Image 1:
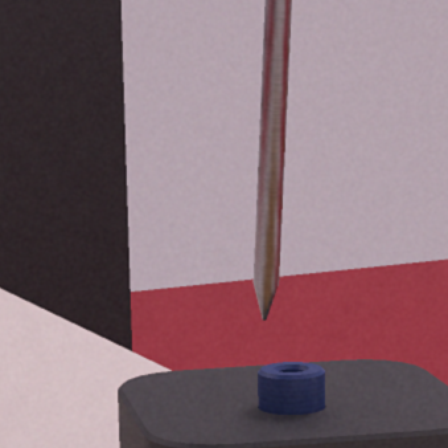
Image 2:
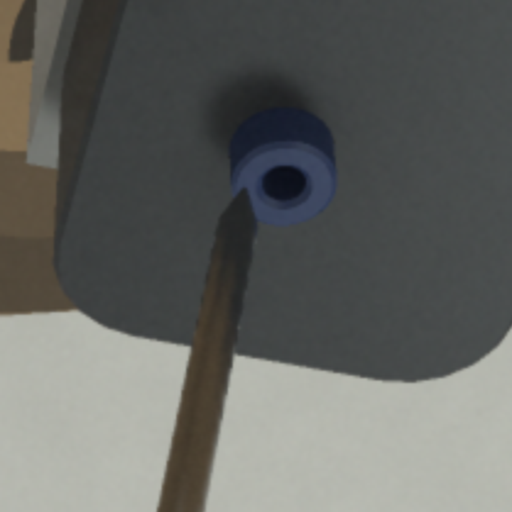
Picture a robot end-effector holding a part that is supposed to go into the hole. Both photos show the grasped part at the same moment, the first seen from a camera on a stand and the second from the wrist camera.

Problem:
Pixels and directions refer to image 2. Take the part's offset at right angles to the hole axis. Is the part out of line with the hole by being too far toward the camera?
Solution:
Yes

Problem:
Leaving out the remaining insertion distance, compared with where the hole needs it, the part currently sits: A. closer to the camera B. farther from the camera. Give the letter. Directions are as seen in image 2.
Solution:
A

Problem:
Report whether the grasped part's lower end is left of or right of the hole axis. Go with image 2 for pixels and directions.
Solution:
left

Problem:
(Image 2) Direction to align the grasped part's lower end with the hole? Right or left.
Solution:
right

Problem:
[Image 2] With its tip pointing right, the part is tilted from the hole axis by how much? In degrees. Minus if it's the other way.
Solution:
8

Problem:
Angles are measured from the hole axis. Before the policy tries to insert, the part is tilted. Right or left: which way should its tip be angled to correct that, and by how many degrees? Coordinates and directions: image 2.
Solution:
Left, 8 degrees

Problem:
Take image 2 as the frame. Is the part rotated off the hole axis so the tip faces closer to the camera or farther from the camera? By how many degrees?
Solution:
farther, 1°
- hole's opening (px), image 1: [291, 368]
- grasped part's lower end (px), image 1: [264, 319]
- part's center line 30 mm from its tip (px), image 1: [276, 57]
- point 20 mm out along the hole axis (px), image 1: [289, 198]
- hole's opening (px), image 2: [284, 186]
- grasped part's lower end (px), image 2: [244, 189]
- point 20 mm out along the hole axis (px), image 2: [296, 362]
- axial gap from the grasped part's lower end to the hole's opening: 7 mm
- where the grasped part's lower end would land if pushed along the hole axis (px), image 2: [241, 132]
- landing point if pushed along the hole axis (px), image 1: [265, 378]
